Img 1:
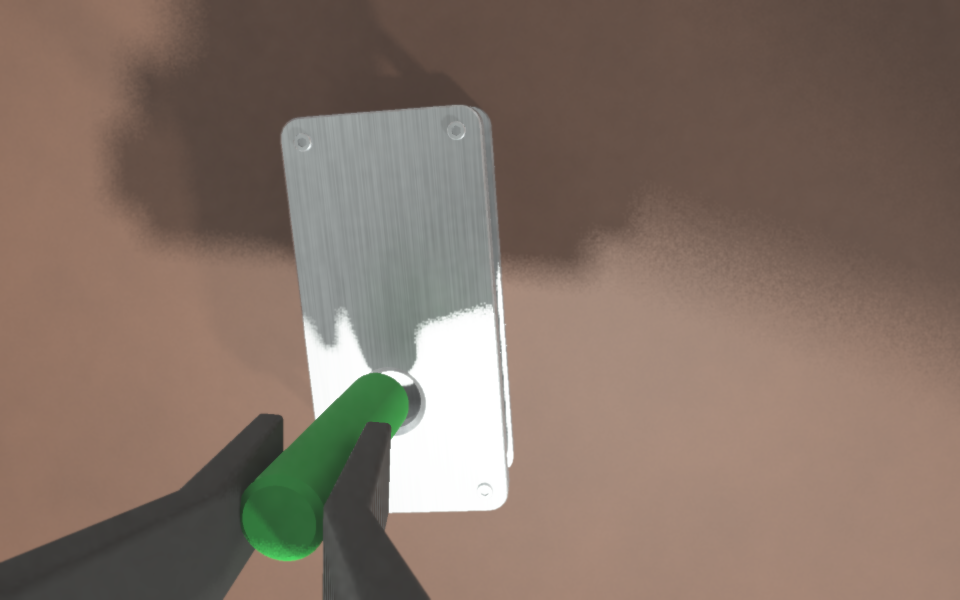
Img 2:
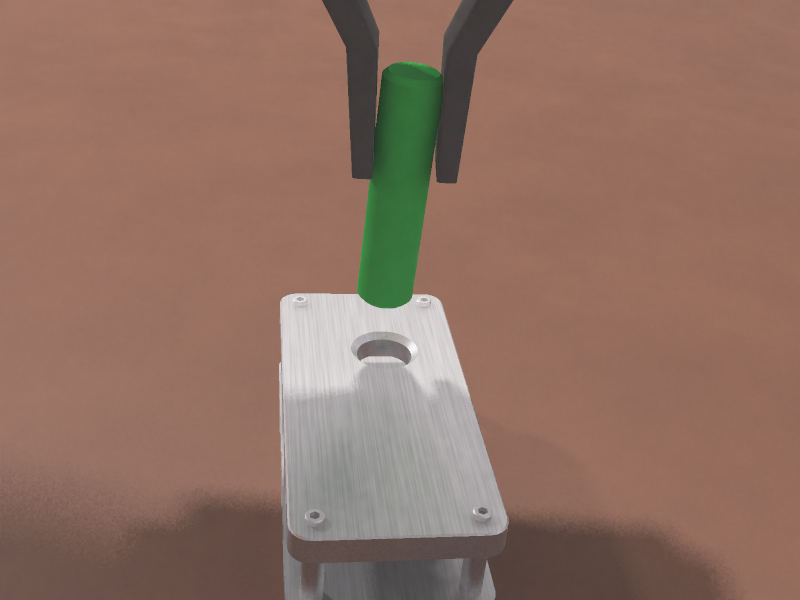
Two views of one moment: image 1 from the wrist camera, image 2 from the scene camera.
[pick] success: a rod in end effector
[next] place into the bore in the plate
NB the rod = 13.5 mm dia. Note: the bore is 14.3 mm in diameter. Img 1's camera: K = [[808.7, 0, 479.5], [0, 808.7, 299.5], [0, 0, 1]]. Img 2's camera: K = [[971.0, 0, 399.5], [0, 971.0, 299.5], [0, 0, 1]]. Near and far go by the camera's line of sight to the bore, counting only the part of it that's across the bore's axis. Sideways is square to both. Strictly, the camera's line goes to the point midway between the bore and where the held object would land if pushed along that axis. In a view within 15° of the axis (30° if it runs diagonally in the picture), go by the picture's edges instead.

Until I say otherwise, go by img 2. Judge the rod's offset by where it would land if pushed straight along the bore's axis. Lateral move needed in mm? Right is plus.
1 mm

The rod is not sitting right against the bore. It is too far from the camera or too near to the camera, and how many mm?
Too near to the camera, by 8 mm.

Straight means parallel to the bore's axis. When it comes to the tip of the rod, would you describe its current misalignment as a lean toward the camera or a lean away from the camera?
Away

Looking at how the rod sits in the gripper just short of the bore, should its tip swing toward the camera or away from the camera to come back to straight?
Its tip should swing 2° toward the camera.

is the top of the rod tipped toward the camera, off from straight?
yes

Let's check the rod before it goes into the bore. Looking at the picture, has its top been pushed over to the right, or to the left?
Right

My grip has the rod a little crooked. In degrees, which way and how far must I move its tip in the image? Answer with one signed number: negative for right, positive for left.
-3°

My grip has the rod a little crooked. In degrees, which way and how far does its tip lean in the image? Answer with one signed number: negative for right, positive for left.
3°
